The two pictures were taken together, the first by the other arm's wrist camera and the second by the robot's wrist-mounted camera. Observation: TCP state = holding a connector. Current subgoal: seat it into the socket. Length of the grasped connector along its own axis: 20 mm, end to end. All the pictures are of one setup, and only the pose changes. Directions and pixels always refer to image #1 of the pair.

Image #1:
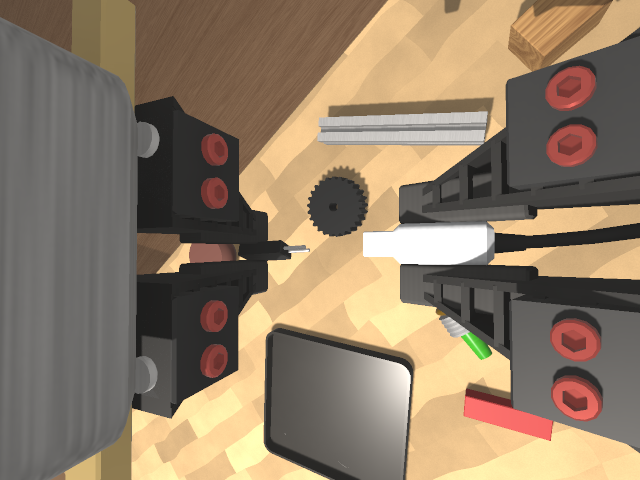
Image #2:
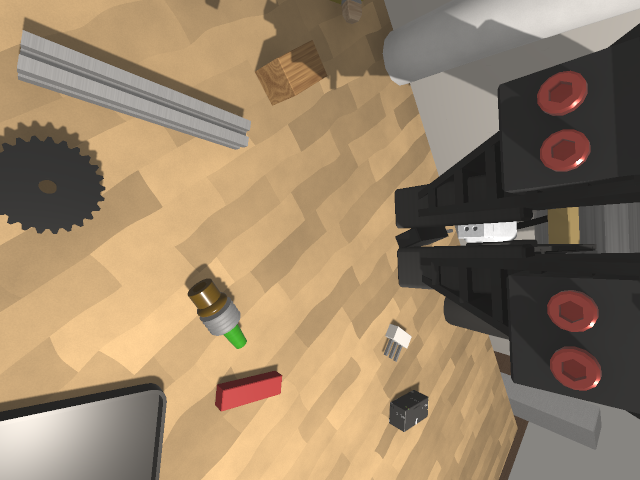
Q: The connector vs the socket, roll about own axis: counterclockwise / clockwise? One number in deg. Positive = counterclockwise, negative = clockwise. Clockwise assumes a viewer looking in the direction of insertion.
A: 20

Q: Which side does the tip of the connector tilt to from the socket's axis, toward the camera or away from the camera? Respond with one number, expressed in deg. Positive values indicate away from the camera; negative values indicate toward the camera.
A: -1

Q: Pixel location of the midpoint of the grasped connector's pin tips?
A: [307, 248]

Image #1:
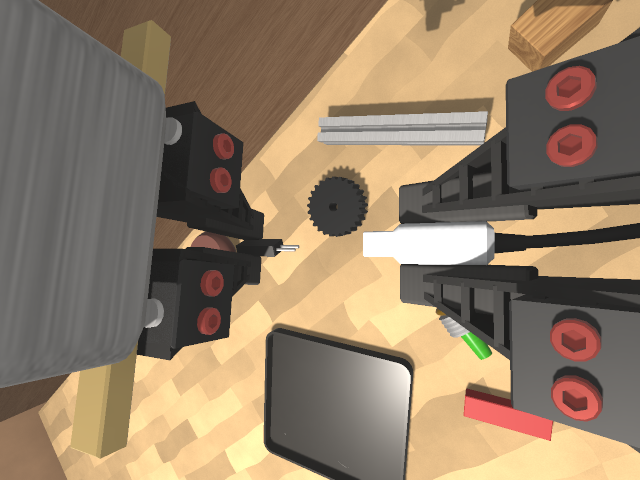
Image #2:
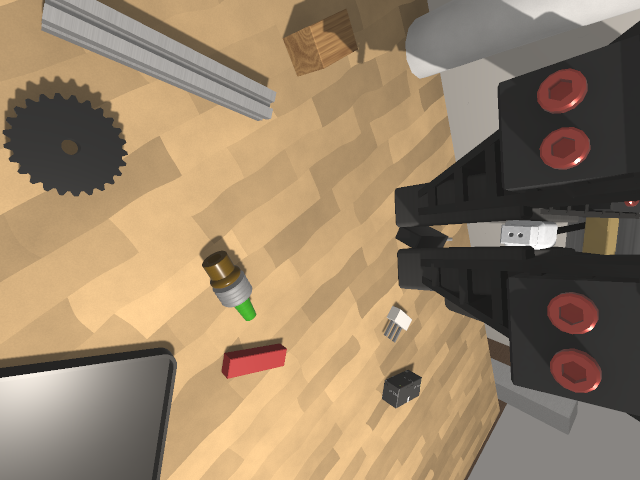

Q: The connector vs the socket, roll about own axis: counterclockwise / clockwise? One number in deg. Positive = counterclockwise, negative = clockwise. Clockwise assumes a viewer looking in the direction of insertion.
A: -22

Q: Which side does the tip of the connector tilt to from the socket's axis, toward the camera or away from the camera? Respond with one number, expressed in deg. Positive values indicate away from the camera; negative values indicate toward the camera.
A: 0

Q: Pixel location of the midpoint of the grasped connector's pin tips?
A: [296, 248]

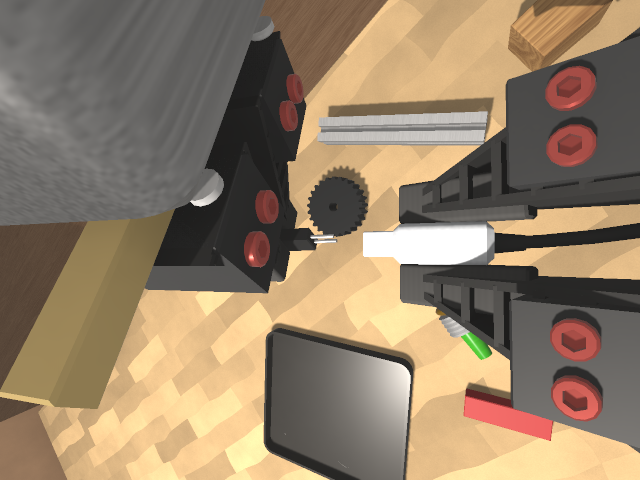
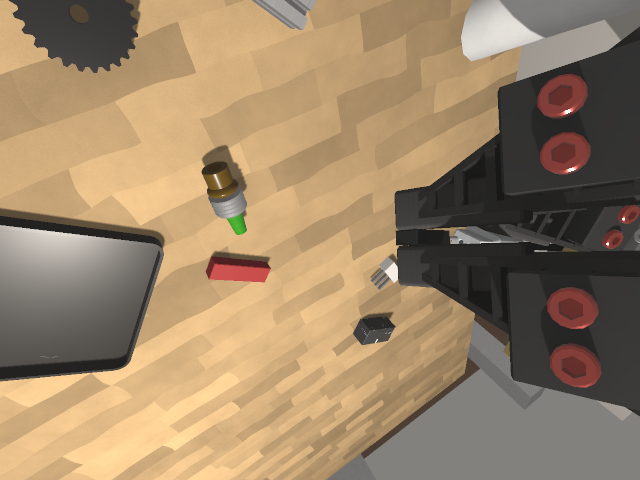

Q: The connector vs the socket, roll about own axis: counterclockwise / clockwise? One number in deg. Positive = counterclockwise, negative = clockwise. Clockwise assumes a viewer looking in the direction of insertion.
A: 28

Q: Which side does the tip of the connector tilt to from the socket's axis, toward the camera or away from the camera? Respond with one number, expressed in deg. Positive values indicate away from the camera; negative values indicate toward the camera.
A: 0

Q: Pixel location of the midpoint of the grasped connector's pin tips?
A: [335, 238]
